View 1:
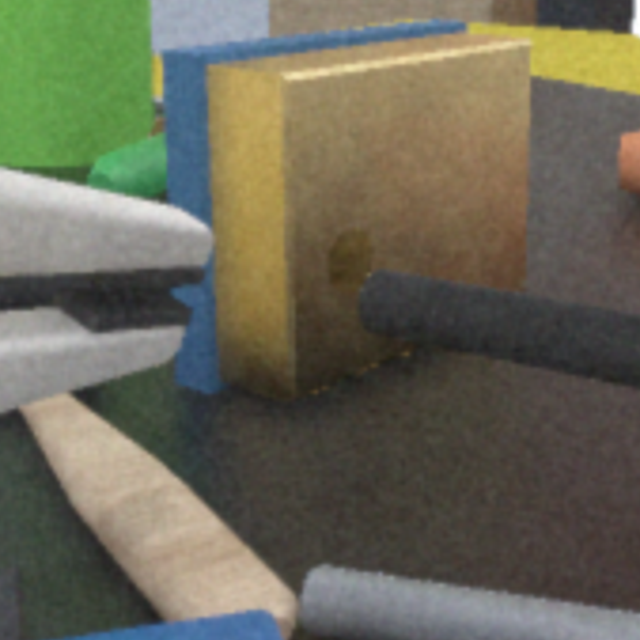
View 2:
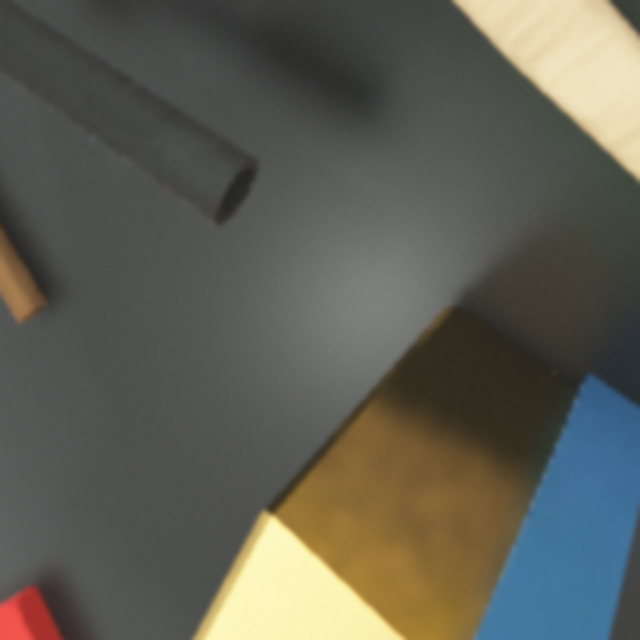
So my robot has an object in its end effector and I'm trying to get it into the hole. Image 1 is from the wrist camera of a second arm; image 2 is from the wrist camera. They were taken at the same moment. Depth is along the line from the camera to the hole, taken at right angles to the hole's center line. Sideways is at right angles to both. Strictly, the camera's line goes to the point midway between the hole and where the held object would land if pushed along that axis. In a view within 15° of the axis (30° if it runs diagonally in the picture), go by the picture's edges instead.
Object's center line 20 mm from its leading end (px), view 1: [485, 321]
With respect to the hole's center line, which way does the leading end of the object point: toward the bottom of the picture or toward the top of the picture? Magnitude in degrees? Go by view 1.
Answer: Down, 2.4°
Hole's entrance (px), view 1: [350, 260]
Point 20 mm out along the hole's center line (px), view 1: [438, 280]
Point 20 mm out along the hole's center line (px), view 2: [217, 350]
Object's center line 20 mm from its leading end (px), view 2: [121, 114]
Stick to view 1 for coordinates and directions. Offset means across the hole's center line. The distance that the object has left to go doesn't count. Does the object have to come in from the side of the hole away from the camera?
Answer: No
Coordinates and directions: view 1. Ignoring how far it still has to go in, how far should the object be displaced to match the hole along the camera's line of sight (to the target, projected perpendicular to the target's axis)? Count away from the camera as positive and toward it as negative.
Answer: +22 mm
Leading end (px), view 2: [237, 191]
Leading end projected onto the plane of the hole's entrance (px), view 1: [258, 271]
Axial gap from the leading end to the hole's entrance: 26 mm
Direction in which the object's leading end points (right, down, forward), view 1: [-0.82, -0.12, 0.55]
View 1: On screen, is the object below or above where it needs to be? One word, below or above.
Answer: below
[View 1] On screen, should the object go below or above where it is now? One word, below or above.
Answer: above
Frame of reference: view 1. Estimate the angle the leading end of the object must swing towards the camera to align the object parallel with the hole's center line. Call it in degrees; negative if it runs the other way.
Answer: -0.9
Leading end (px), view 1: [378, 301]
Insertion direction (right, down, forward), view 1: [-0.81, -0.16, 0.57]
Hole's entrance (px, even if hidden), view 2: [341, 456]
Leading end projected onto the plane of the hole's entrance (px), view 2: [413, 322]
